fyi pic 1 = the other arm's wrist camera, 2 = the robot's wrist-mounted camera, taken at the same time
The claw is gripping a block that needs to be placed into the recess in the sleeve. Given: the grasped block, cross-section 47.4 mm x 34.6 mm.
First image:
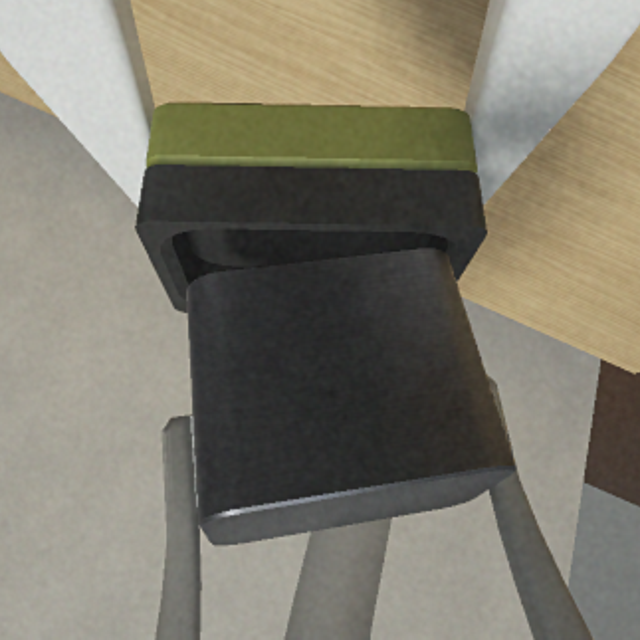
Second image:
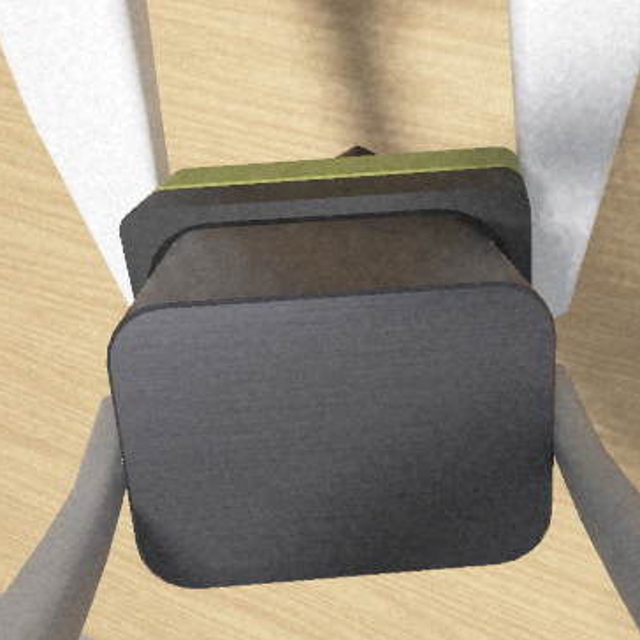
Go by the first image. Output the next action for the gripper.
Swing the block's rear end 9° to the left and 5° away from the viewer, pivoting on its leading end. Turn it 2° anticlockwise, as seen from its rear end. Shift the block 5.9 mm away from the viewer. Then guide it straight in.
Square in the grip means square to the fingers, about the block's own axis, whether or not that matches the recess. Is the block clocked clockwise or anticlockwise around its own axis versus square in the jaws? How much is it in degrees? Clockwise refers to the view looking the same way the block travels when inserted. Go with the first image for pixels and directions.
0°
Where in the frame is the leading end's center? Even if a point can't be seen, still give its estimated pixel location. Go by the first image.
[316, 300]
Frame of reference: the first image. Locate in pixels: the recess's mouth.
[309, 276]
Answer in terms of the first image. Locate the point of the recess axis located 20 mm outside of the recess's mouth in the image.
[308, 375]
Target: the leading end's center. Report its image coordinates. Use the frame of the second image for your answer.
[333, 334]
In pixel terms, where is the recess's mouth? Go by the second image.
[334, 349]
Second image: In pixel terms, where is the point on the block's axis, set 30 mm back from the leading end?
[339, 418]
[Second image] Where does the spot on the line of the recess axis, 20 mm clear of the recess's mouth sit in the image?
[316, 412]
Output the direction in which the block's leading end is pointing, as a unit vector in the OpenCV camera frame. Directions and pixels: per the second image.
[-0.07, -0.33, 0.94]
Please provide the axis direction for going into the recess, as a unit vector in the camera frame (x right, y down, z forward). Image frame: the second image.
[0.08, -0.43, 0.90]
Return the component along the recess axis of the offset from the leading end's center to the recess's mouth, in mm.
7.2 mm
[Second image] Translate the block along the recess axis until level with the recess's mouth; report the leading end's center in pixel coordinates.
[339, 315]
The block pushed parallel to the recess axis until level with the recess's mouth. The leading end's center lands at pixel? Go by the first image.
[316, 266]
